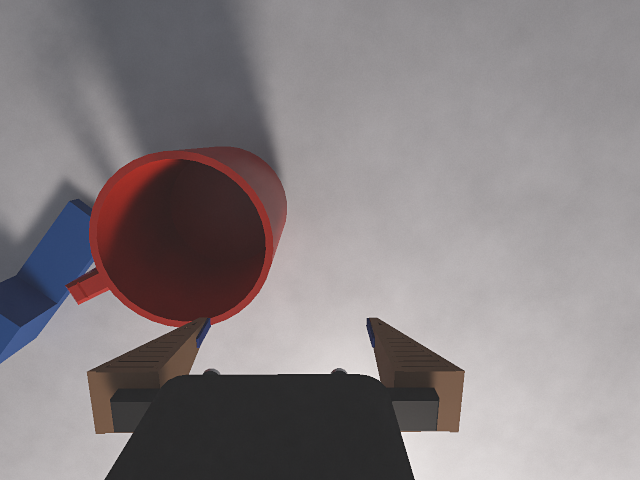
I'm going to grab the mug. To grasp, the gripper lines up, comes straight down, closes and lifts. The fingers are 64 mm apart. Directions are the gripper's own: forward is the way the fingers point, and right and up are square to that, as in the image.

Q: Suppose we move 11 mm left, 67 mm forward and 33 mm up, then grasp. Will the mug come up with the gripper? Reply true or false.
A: true

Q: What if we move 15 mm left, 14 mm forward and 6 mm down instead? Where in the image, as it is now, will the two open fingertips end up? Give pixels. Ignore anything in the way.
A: (186, 321) and (329, 321)

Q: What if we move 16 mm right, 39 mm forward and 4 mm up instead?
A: (261, 280) and (388, 280)
